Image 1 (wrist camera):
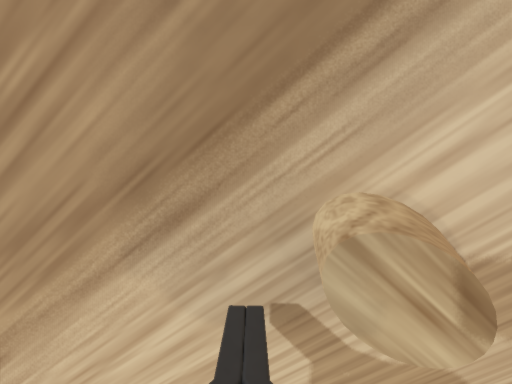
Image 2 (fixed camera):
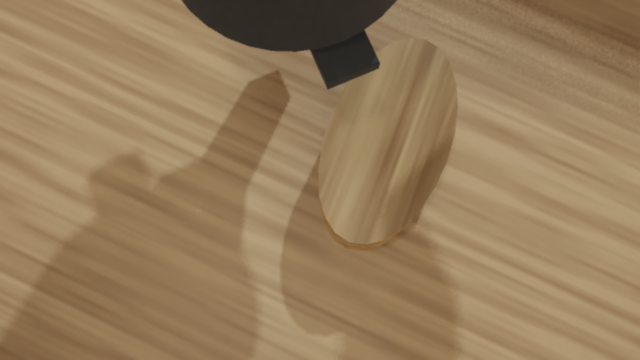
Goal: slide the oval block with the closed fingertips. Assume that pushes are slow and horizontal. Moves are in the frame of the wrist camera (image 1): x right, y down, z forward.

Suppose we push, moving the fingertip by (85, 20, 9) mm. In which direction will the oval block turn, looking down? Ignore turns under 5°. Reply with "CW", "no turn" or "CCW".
CCW
